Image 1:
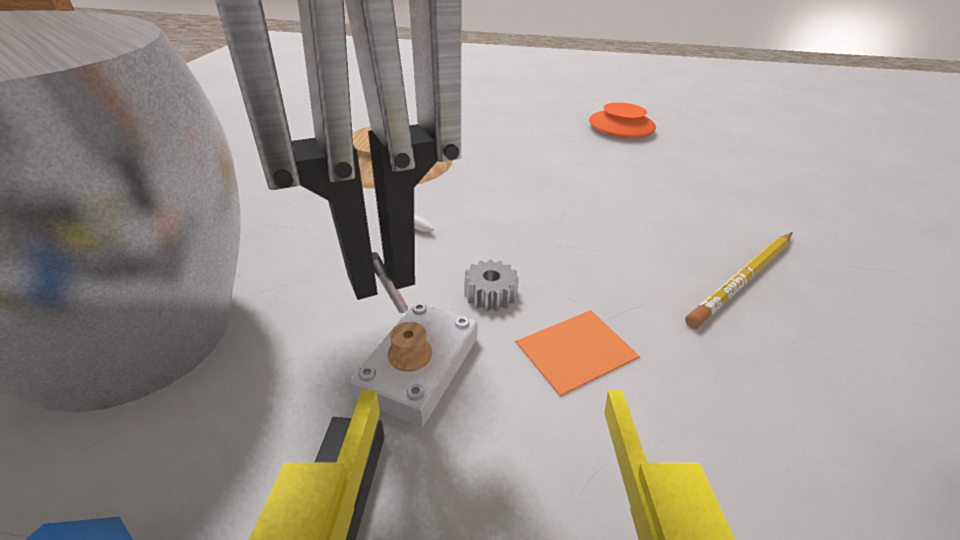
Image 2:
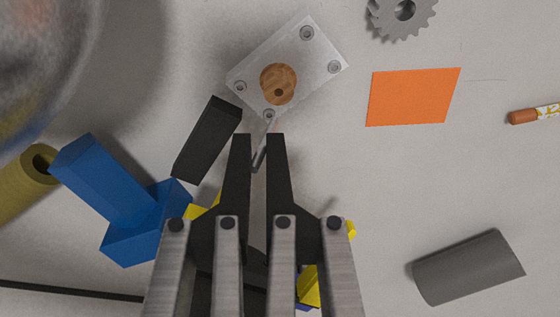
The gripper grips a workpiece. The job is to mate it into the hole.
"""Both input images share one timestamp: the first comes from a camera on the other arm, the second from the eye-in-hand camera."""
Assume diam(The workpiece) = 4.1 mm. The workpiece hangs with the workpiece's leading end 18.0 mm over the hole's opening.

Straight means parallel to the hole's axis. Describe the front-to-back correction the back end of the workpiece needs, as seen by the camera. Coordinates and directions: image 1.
Leaning away from the camera
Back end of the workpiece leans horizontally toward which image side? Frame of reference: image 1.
Left
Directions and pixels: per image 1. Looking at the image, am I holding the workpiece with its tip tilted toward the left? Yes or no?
No
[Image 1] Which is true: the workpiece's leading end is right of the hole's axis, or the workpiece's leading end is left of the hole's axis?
left
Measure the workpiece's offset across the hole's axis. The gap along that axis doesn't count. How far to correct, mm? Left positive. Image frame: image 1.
-1 mm
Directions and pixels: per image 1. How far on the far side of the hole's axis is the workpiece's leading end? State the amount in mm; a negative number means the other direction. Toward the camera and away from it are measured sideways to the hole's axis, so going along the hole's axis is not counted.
-4
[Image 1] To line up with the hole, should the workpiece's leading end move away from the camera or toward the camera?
away
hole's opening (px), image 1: (408, 334)
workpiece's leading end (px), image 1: (403, 308)
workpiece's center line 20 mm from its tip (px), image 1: (384, 276)
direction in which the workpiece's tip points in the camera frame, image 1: [0.18, 0.64, 0.75]
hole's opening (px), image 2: (278, 92)
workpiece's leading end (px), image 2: (274, 120)
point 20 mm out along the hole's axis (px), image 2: (279, 116)
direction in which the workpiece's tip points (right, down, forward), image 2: [0.27, -0.69, 0.67]
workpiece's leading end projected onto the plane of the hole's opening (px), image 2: (274, 99)
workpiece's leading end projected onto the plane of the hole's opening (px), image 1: (406, 341)
